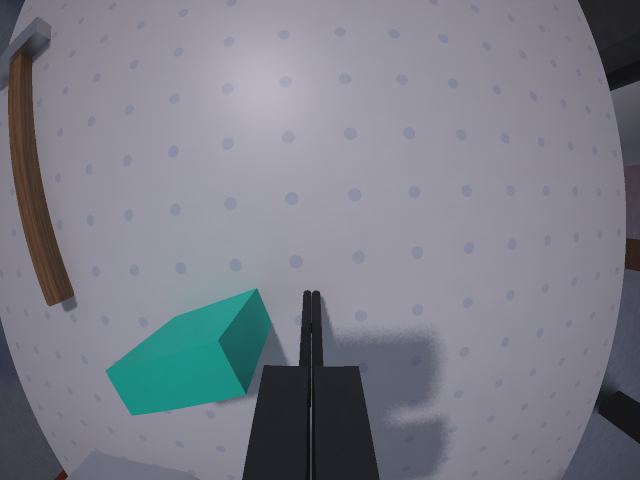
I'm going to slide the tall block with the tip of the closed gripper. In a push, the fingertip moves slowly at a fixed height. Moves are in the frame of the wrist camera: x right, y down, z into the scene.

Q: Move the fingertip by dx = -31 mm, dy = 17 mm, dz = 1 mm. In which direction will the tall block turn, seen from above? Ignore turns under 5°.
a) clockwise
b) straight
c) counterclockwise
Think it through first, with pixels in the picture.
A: The push goes from (311, 303) to (254, 331).
In the picture, it goes mostly left.
The center of mass is at (199, 345). Projected to the push's height, it's at (216, 326).
The push's line passes below the center of mass.
Pushing left, below the center of mass, turns it clockwise.
Answer: a

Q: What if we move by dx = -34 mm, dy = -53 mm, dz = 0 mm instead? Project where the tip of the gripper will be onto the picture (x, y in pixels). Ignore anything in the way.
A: (246, 201)
